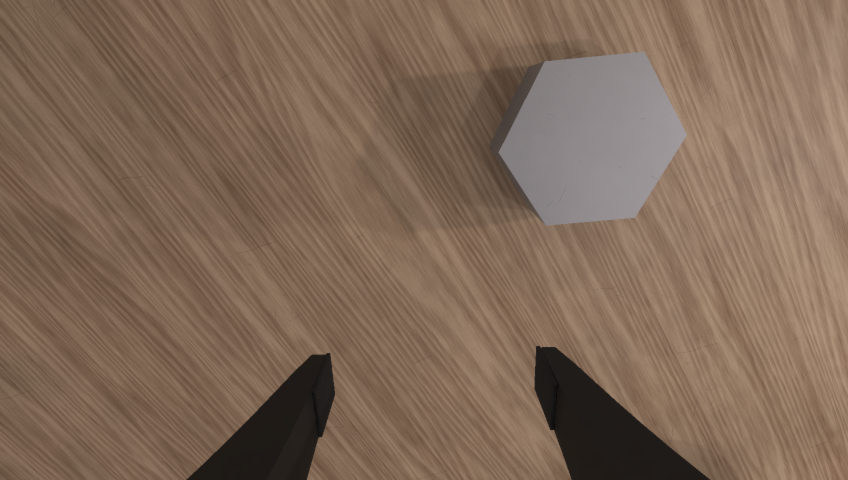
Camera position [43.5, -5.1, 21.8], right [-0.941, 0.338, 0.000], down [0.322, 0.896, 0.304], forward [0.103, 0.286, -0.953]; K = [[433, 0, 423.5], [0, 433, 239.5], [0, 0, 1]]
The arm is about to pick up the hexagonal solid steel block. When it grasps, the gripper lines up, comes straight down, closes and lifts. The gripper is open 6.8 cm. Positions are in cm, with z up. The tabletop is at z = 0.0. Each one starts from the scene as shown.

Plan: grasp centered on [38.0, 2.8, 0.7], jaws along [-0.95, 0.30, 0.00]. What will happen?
It slips out as the fingers close.

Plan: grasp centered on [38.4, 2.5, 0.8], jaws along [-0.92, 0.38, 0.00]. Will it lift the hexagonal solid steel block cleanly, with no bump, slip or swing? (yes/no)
no
